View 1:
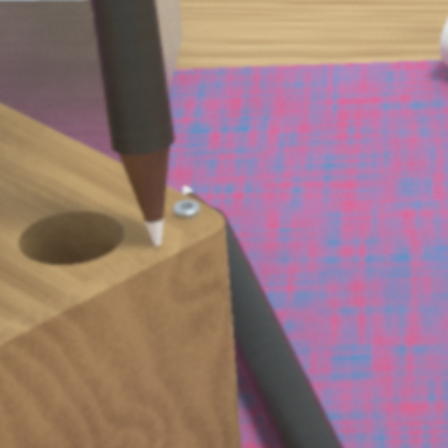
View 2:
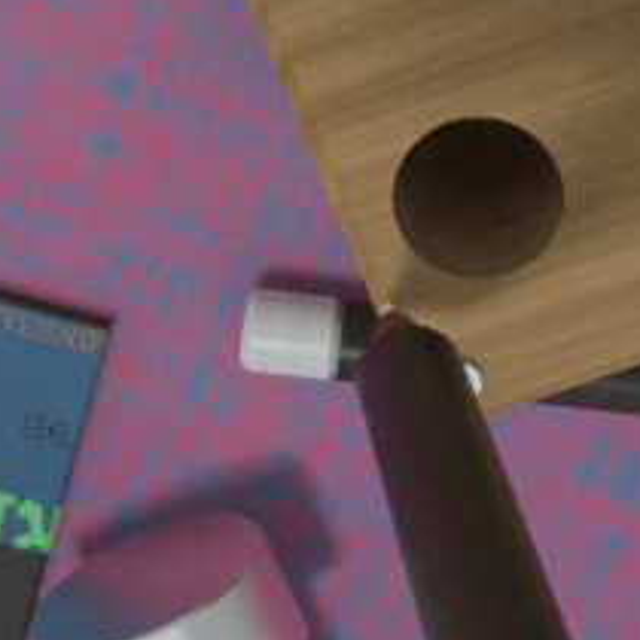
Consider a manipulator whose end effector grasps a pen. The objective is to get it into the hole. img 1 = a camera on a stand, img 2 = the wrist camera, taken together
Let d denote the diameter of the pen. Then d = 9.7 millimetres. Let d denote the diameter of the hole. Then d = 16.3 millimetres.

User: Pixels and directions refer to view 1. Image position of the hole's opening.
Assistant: [71, 237]
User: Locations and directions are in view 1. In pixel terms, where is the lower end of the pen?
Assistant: [157, 244]
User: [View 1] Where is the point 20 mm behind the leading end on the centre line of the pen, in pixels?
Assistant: [140, 123]
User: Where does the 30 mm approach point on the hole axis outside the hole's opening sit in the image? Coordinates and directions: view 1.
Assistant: [53, 65]
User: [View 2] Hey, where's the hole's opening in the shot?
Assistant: [478, 199]
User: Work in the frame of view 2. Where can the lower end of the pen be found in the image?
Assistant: [387, 308]
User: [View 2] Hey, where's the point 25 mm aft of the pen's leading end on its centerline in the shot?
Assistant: [421, 412]
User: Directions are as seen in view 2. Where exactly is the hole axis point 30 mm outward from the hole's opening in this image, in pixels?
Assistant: [481, 315]
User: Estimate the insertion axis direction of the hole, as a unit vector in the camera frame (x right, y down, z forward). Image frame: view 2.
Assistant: [-0.06, -0.34, 0.94]
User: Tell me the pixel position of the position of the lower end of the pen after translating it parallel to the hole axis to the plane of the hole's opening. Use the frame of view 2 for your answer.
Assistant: [387, 307]
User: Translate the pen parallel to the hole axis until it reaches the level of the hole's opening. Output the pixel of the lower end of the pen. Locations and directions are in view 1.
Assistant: [157, 245]
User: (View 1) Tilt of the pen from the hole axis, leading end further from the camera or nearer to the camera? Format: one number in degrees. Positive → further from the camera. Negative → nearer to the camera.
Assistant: -8
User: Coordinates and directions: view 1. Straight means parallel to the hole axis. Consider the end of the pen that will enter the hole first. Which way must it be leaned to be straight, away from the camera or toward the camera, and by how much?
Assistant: Away from the camera, 8°
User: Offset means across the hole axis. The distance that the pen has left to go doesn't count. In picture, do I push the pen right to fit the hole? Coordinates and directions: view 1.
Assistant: No
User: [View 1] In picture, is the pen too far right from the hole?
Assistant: Yes
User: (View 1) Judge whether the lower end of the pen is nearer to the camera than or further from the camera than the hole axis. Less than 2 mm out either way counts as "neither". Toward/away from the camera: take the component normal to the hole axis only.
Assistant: Nearer
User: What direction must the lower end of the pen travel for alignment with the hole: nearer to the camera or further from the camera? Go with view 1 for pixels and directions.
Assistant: Further
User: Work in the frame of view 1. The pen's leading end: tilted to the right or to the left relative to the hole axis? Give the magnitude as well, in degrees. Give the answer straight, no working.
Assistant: 3° right
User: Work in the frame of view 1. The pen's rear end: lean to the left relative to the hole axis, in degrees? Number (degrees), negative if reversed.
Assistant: 3
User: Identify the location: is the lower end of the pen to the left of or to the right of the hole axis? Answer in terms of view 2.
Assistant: Left
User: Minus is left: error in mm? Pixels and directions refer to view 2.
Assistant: -8 mm
